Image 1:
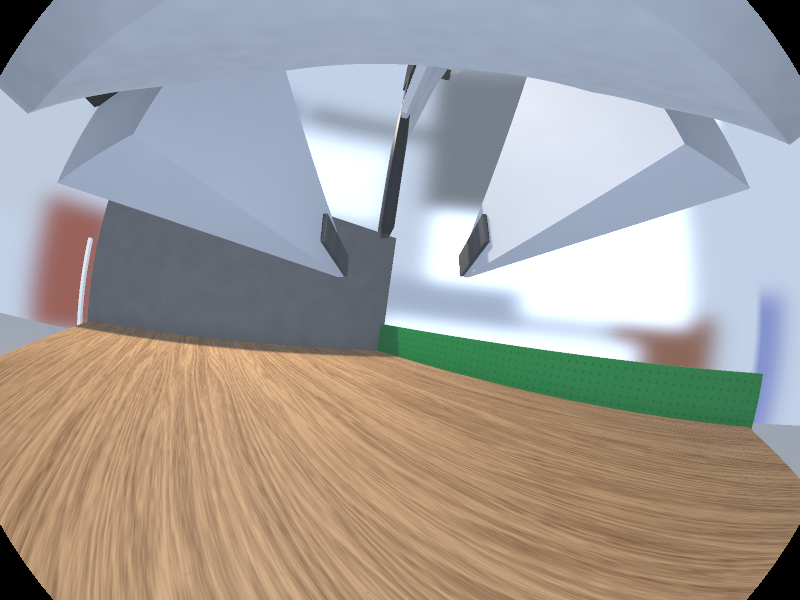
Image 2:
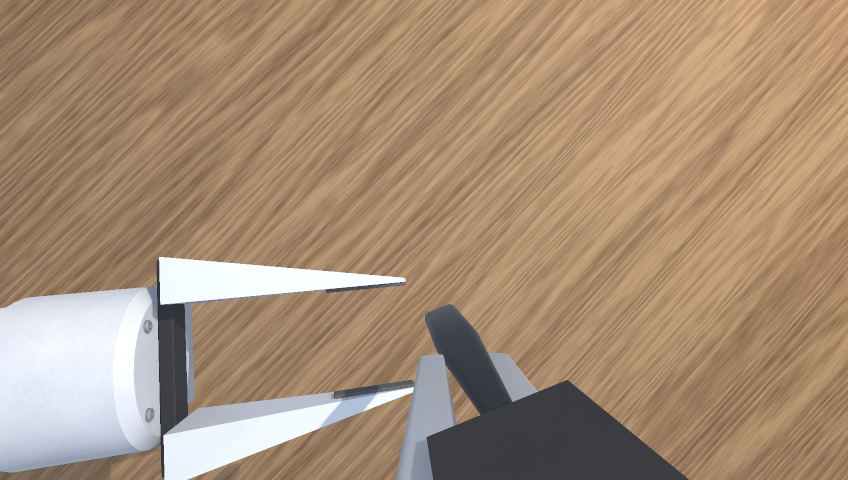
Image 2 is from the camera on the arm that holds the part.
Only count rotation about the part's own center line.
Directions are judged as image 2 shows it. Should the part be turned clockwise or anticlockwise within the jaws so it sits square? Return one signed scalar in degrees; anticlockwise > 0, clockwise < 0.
-19.3
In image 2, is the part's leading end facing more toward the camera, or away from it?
away
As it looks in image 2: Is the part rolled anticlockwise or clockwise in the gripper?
anticlockwise
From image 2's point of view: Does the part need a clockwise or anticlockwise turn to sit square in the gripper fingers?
clockwise
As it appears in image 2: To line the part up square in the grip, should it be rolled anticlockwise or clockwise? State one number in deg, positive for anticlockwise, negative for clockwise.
-19.3
